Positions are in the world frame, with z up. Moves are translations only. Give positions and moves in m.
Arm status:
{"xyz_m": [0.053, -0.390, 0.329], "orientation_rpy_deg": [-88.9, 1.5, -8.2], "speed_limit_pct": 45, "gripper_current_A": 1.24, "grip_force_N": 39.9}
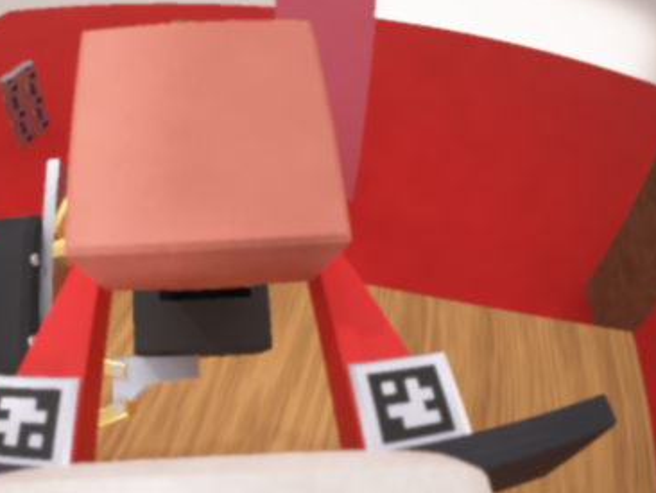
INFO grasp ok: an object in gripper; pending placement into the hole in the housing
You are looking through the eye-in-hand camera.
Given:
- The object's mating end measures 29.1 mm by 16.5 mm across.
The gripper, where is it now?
[0.053, -0.390, 0.329]

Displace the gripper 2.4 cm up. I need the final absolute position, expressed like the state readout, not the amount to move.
[0.053, -0.390, 0.353]

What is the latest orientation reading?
[-88.9, 1.5, -8.2]
